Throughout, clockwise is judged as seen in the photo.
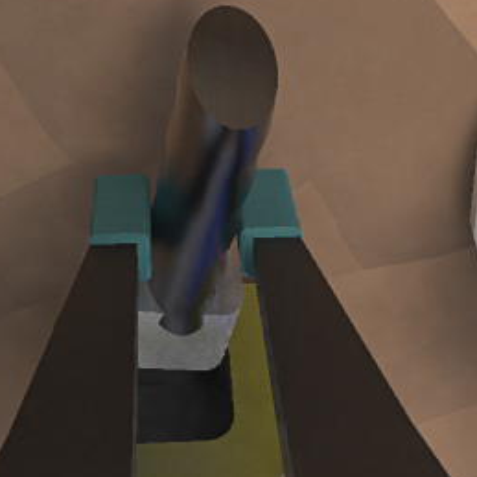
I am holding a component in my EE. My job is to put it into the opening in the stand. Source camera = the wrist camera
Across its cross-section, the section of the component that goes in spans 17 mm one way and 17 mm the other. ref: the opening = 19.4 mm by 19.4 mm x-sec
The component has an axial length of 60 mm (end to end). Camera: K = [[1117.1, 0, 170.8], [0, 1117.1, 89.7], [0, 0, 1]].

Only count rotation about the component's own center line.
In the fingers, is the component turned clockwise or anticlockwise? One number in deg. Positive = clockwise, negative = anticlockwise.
1
